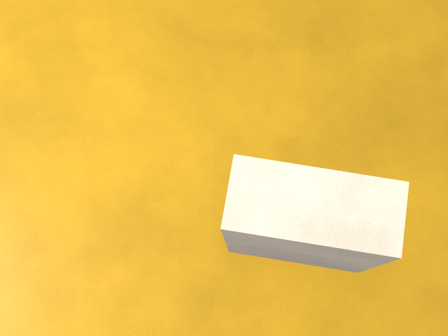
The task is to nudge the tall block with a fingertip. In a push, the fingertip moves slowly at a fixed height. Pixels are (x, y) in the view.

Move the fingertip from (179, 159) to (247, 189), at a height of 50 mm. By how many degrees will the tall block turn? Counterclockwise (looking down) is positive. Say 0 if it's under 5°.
0
